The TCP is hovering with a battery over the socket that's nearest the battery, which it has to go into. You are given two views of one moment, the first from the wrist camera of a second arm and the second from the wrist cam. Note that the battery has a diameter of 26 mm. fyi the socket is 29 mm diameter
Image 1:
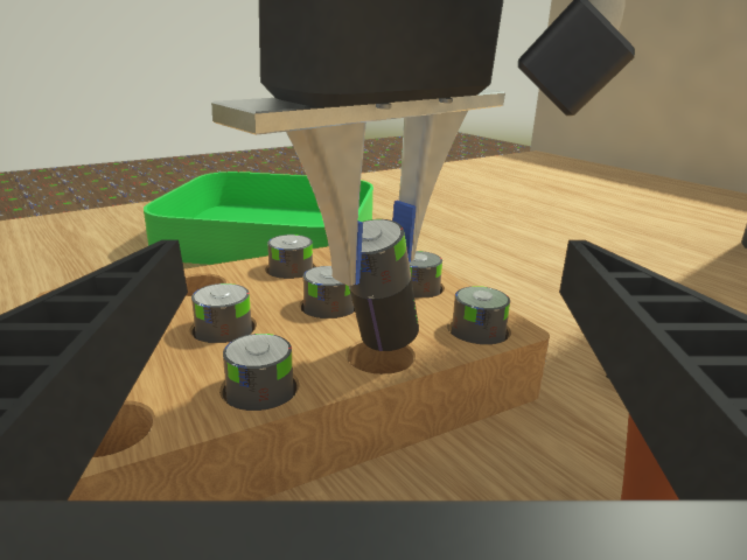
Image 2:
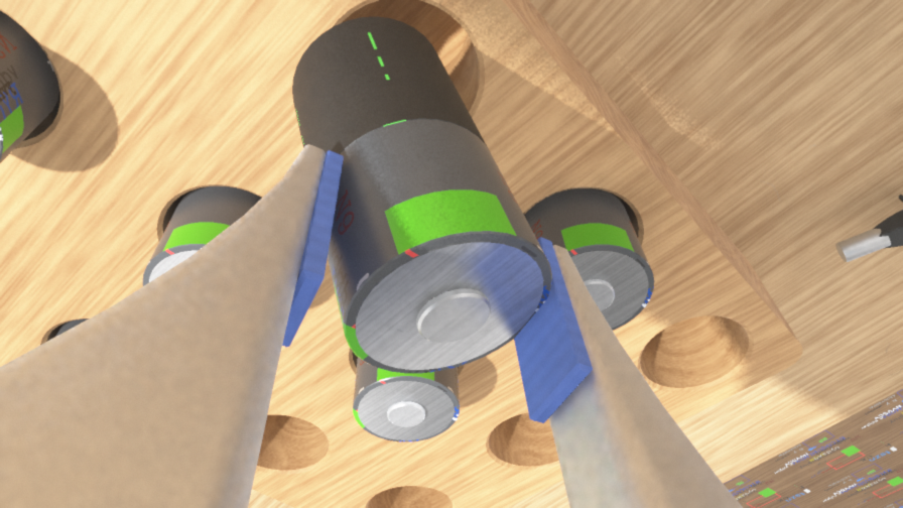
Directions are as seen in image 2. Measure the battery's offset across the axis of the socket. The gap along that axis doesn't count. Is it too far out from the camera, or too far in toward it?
Too far in toward the camera, 1.8 mm.
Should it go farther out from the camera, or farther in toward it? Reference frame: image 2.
Farther out from the camera, 1.8 mm.
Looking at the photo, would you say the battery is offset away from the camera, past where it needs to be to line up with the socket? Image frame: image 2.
No
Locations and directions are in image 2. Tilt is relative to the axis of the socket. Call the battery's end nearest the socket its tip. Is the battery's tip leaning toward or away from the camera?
It's leaning toward the camera.
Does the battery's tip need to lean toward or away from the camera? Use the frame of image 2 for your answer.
It needs to lean away from the camera.
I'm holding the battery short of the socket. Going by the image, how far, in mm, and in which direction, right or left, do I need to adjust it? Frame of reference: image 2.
5.6 mm, right
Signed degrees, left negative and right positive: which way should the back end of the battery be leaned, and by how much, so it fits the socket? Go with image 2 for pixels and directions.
-15°
